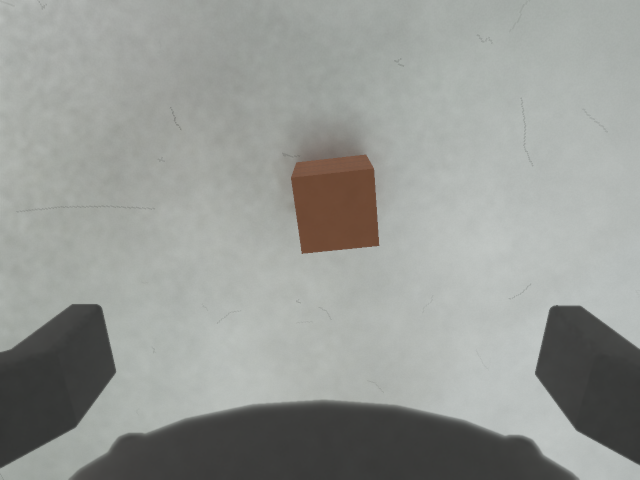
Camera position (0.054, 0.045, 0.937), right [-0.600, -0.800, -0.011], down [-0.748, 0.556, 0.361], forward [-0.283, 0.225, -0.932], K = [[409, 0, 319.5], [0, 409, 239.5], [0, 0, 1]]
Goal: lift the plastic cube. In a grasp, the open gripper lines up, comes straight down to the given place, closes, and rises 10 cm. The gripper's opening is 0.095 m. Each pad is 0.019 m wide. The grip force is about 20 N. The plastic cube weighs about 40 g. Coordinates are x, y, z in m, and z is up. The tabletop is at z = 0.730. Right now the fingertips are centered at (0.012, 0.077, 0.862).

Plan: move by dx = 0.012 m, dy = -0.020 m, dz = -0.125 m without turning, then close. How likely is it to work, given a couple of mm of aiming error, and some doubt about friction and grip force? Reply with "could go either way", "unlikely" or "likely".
could go either way

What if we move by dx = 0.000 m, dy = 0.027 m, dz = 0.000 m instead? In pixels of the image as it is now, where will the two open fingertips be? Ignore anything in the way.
(31, 398) and (434, 400)

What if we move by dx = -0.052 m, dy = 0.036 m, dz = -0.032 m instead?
(194, 440) and (467, 442)

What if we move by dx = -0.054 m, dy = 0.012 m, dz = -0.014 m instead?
(239, 456) and (562, 459)
